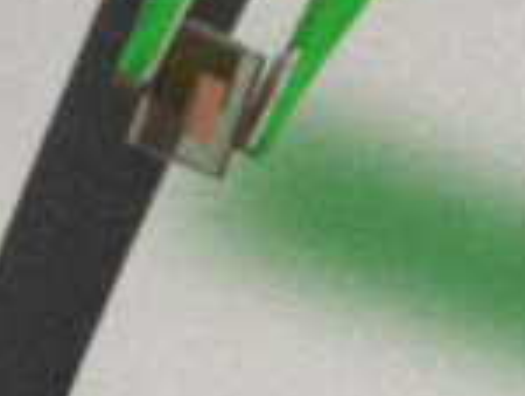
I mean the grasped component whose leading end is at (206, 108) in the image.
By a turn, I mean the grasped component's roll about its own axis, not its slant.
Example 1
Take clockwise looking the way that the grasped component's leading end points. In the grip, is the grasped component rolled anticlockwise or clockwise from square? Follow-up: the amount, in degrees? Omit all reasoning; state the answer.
11° clockwise
